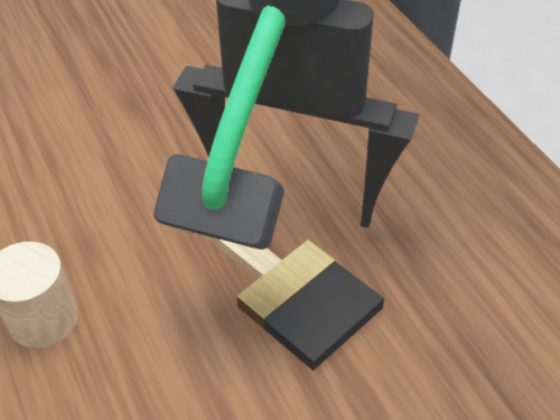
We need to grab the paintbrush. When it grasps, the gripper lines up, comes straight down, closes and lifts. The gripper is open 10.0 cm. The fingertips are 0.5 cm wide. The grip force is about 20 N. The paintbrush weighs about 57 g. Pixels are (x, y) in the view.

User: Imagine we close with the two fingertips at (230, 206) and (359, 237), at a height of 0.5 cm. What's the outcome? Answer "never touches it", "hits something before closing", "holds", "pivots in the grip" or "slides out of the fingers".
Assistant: never touches it
